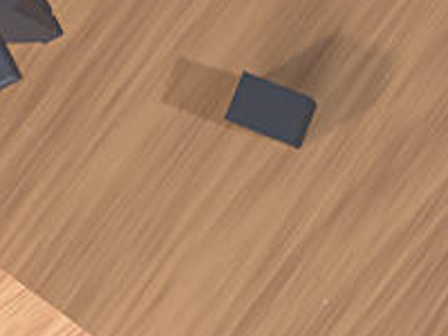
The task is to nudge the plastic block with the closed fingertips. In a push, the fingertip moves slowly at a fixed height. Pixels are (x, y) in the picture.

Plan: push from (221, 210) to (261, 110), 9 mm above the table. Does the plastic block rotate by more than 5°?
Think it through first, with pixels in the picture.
In the picture, it goes mostly up.
The center of mass is at (272, 111).
The push's line passes left of the center of mass.
Pushing up, left of the center of mass, turns it clockwise.
Answer: Yes
